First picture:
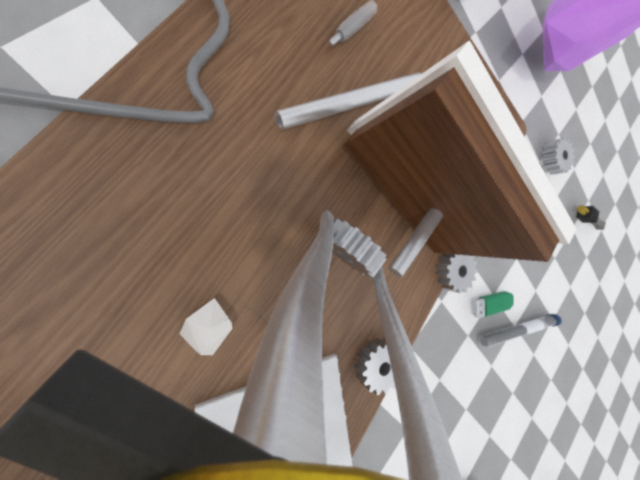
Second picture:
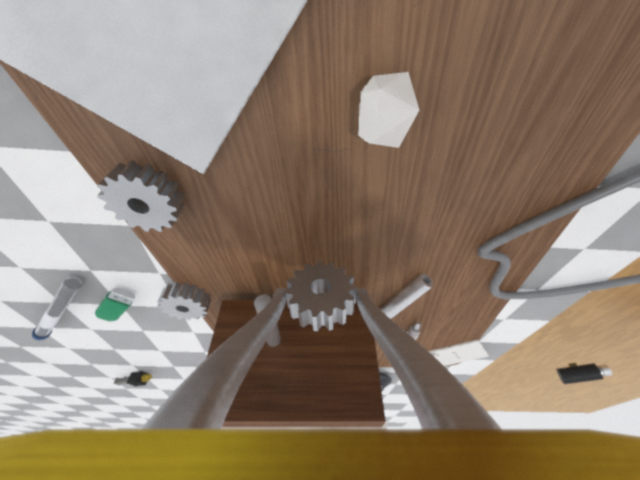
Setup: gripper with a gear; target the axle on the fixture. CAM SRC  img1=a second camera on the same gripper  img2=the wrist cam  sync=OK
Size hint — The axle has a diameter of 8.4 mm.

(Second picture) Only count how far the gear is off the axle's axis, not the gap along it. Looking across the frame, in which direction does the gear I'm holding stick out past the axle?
To the right.
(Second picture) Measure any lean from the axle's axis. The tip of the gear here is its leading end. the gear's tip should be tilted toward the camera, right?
no
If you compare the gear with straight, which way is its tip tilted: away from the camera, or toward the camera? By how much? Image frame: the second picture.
Toward the camera, 5 degrees
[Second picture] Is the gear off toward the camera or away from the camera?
toward the camera
